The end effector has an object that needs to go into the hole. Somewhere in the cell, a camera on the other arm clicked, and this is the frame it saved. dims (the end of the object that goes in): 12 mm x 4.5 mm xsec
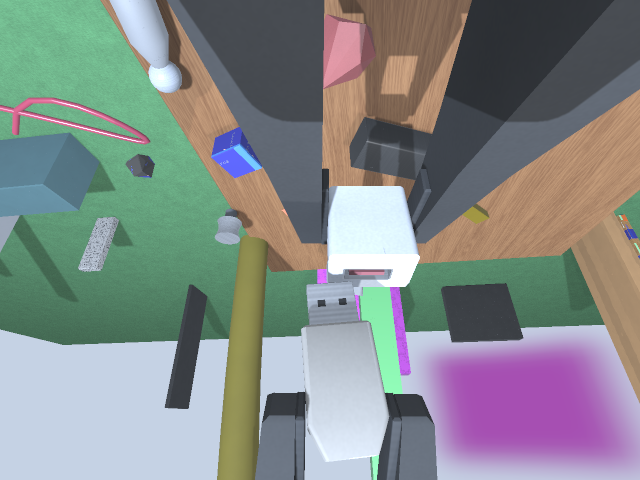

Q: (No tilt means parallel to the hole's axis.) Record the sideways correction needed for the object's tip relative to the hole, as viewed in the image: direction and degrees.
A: Right, 5.5°
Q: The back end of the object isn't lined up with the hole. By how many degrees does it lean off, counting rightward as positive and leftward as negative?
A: +5.5°
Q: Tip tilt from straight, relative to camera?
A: 1.9° toward the camera.
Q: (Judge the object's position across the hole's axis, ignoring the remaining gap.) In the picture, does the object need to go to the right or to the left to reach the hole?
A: It needs to go to the right.
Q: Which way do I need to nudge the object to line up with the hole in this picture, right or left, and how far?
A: Right, 10 mm
